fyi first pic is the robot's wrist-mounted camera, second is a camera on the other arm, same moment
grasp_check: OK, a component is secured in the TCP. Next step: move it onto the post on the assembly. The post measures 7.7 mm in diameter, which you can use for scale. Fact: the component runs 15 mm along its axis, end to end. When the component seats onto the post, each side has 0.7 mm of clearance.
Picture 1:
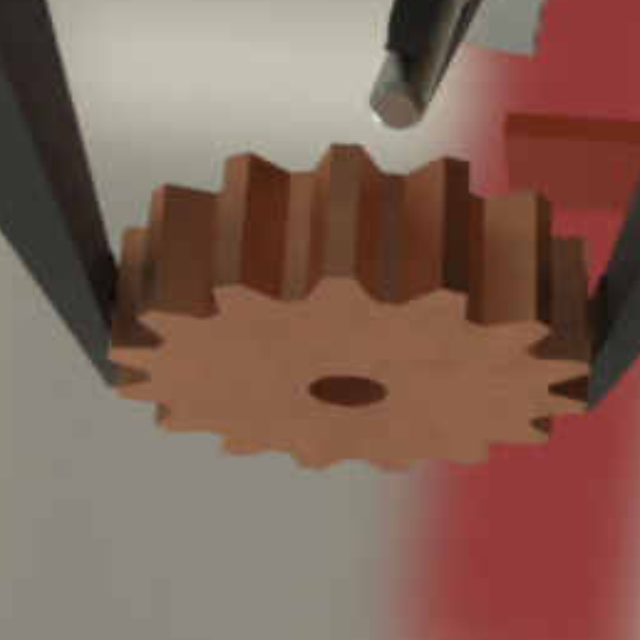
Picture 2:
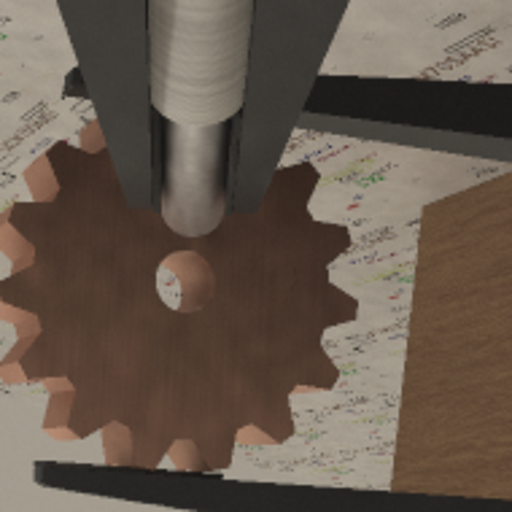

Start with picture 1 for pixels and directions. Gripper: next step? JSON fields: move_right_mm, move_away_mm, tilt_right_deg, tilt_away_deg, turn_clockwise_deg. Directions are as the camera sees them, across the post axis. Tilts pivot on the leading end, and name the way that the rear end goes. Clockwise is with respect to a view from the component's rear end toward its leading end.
{"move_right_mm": -2.3, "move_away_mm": -0.2, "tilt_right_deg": -15, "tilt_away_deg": -17, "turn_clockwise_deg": 0}

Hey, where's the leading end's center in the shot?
[353, 274]

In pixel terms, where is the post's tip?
[395, 110]

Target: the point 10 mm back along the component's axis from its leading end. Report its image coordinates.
[349, 351]

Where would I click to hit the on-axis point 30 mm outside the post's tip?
[338, 257]

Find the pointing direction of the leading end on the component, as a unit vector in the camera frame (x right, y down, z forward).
[0.06, -0.93, 0.36]

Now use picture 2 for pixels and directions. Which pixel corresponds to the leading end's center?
[185, 281]

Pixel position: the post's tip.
[192, 211]

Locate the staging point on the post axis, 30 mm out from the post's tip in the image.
[189, 292]

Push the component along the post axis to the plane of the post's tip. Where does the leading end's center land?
[188, 194]

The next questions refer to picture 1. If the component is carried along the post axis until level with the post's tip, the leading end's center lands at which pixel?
[411, 117]
